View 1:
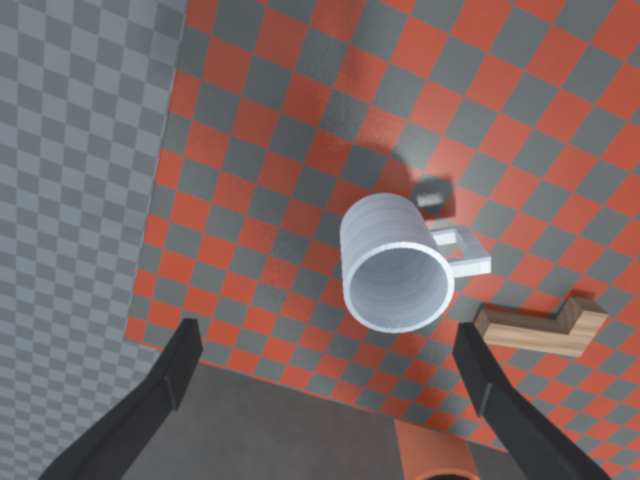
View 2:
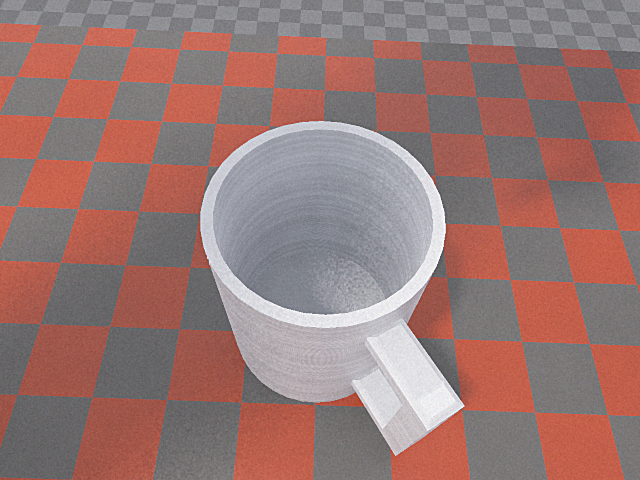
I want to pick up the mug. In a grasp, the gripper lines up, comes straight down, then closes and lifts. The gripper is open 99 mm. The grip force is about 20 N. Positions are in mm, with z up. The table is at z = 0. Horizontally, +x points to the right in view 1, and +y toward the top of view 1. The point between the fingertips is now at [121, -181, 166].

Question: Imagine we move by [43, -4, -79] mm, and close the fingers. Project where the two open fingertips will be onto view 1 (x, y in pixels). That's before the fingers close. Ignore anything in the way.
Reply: [317, 248] and [487, 250]

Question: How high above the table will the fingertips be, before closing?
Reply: 87 mm

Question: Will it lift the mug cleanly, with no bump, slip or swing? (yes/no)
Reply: no

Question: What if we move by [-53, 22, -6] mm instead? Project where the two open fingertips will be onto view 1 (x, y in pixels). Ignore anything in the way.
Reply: [58, 276] and [316, 279]

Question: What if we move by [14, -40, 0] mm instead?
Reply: [245, 403] and [471, 408]

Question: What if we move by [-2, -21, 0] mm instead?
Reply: [203, 373] and [441, 377]

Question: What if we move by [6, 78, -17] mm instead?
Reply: [200, 119] and [499, 120]

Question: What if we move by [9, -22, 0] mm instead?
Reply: [228, 375] and [466, 379]

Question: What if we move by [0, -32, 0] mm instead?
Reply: [212, 391] and [442, 396]

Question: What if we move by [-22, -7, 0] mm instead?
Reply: [148, 347] and [395, 351]
